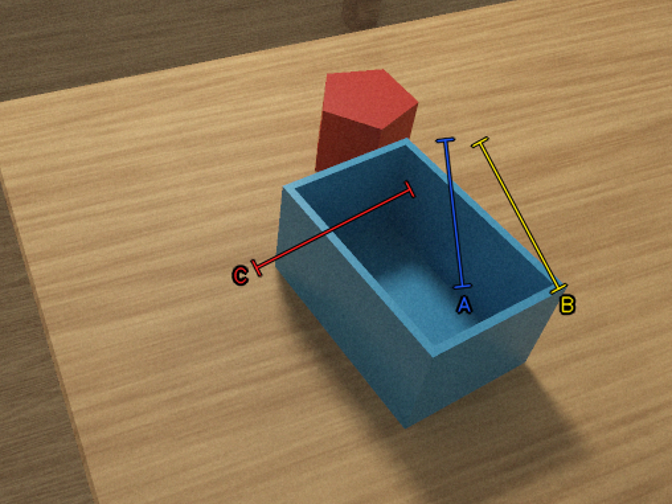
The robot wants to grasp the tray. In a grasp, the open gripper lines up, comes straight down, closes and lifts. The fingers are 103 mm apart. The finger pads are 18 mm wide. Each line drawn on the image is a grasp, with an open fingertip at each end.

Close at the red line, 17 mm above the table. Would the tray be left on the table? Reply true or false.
false
